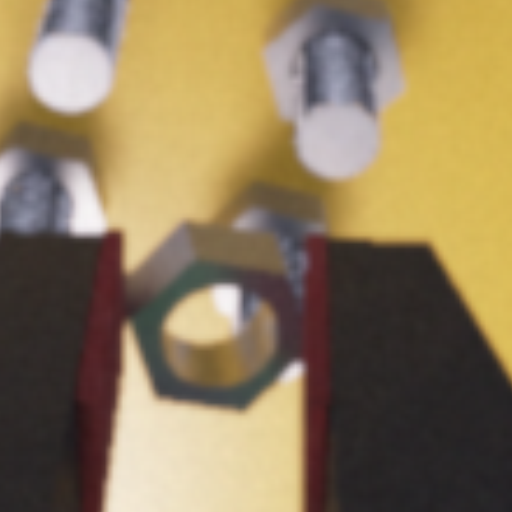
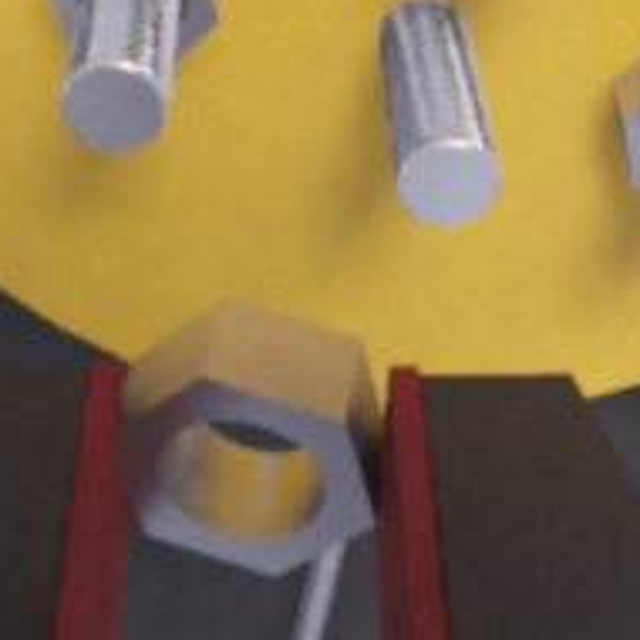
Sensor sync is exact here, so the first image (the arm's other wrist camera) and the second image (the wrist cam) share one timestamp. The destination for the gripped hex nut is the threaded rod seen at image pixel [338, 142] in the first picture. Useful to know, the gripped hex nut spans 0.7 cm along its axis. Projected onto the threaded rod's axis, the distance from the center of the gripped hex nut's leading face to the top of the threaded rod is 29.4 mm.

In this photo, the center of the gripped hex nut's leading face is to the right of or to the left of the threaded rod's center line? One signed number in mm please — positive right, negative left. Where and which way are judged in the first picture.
-11.0
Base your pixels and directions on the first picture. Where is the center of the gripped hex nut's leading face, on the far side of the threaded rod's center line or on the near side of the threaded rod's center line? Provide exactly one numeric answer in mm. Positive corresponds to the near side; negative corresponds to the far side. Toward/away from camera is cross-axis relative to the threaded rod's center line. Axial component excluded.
0.4
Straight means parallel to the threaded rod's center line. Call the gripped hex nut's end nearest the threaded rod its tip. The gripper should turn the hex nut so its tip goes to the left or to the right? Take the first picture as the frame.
So the tip goes to the right.
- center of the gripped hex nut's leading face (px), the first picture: (207, 294)
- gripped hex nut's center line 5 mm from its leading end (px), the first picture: (216, 326)
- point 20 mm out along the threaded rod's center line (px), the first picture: (343, 244)
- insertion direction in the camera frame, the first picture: [0.02, -0.46, 0.89]
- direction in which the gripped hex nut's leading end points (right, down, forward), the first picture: [-0.16, -0.46, 0.87]
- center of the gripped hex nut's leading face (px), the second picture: (264, 396)
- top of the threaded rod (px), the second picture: (113, 109)
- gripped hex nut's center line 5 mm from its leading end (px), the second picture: (247, 458)
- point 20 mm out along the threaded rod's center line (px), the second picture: (83, 283)
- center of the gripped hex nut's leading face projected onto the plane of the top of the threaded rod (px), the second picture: (266, 114)
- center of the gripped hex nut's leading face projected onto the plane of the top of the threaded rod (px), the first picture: (219, 136)
